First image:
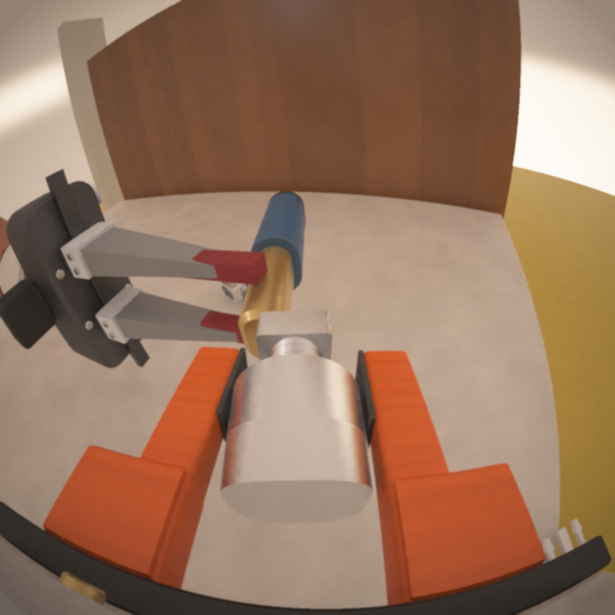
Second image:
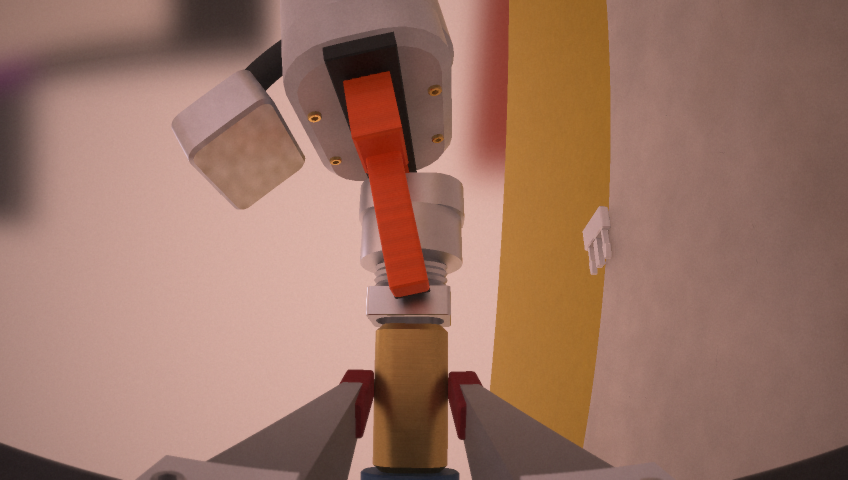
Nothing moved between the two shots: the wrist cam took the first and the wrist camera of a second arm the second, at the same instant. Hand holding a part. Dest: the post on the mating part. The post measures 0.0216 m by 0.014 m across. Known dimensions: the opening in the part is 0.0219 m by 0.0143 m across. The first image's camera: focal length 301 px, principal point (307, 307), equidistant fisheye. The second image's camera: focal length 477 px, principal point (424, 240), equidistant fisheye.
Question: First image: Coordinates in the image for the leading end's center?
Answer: (295, 345)

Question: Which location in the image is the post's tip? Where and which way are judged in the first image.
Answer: (262, 340)

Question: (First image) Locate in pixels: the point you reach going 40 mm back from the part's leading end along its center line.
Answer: (297, 478)

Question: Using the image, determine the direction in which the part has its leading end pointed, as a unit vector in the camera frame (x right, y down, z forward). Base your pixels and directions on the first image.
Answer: [-0.03, -0.62, 0.78]

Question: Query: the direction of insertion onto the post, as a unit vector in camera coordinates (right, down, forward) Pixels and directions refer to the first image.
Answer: [0.01, -0.62, 0.78]

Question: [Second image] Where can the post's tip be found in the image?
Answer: (411, 326)

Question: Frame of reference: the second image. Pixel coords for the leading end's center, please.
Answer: (410, 321)

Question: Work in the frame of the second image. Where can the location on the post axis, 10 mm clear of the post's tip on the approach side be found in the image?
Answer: (412, 293)

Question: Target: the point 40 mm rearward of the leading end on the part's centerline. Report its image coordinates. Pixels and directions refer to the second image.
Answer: (412, 209)

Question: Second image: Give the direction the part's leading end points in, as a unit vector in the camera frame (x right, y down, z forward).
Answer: [-0.01, 0.93, -0.38]

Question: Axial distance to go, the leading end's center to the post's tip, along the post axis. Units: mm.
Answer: 3.1 mm

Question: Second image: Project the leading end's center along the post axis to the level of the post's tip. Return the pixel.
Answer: (410, 331)

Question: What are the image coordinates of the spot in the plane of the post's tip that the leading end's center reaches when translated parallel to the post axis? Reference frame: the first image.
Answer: (296, 337)

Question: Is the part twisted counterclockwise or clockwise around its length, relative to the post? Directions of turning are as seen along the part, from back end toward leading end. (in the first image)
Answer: clockwise

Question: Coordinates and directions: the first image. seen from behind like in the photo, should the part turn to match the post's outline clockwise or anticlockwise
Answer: anticlockwise

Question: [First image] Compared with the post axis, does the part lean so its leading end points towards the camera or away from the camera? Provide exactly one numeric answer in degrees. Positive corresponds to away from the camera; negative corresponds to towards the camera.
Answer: +1

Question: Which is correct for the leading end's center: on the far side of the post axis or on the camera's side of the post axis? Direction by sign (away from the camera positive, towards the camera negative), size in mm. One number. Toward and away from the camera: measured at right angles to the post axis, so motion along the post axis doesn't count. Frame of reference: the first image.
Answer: -3.1

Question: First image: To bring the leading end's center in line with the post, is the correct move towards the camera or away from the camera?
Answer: away

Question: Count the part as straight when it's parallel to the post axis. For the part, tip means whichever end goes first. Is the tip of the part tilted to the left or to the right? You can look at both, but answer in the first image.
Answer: The tip is tilted to the left.

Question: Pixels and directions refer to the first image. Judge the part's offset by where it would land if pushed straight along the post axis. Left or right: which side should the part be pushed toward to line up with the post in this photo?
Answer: left

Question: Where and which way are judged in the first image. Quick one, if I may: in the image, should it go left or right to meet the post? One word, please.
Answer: left

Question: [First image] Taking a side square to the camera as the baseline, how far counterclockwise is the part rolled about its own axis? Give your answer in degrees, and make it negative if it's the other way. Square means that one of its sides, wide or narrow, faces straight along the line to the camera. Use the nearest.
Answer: +2
